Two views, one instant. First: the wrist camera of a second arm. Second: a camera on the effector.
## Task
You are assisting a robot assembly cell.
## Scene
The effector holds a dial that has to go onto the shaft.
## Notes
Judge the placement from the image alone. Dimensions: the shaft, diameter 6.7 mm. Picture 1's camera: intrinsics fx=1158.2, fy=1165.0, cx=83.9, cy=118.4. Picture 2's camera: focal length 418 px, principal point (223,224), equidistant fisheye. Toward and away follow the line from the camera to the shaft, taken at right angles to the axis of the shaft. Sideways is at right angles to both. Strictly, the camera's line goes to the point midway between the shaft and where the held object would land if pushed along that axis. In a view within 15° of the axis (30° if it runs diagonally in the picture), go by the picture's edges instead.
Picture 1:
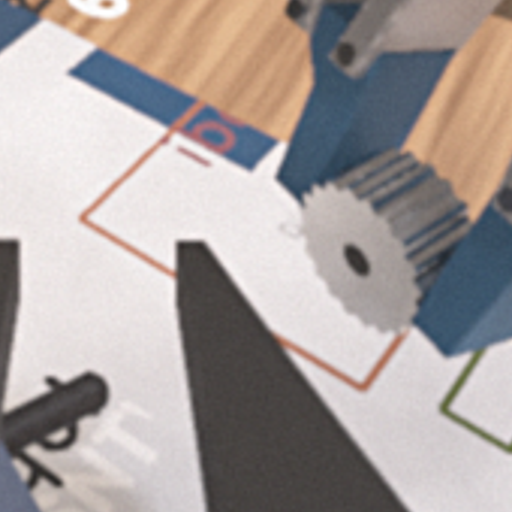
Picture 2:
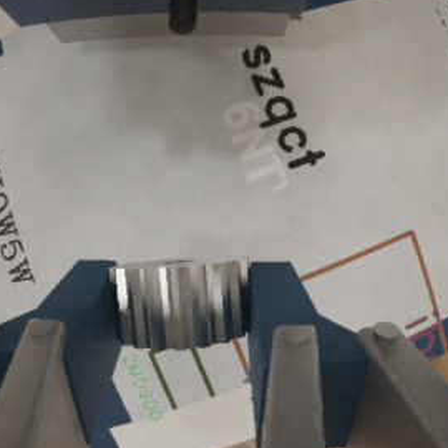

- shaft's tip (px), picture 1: (104,384)
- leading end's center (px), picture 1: (356,260)
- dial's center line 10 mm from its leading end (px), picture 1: (395,235)
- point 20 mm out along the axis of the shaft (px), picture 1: (204,334)
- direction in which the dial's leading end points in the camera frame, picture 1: [-0.82, 0.41, -0.40]
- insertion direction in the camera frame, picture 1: [-0.86, 0.36, -0.35]
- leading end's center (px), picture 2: (178,261)
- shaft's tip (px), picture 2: (182,31)
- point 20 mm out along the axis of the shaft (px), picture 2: (180,110)
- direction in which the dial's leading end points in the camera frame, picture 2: [-0.08, -1.00, 0.02]
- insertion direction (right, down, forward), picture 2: [0.00, -1.00, 0.01]
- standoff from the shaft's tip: 53.9 mm
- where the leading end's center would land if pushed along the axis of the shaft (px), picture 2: (182,34)
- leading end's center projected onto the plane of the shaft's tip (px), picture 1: (104,389)
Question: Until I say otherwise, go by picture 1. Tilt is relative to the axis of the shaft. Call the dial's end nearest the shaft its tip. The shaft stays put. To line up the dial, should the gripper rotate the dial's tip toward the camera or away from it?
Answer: Rotate the tip 2° away from the camera.
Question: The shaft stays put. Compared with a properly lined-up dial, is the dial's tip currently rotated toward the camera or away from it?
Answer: The tip is rotated 2° toward the camera.
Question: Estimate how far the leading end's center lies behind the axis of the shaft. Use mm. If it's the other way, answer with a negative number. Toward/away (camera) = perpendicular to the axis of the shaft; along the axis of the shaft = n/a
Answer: +1.2
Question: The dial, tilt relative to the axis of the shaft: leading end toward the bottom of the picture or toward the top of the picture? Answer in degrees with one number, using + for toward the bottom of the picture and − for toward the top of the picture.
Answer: +4
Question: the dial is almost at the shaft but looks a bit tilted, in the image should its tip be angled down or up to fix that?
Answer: its tip should be angled up.
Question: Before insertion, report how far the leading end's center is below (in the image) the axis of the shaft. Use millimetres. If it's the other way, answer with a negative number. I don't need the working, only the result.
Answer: +0.7
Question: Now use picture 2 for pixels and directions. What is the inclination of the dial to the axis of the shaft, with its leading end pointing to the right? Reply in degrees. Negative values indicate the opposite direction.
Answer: -5
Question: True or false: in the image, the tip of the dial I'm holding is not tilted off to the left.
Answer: False
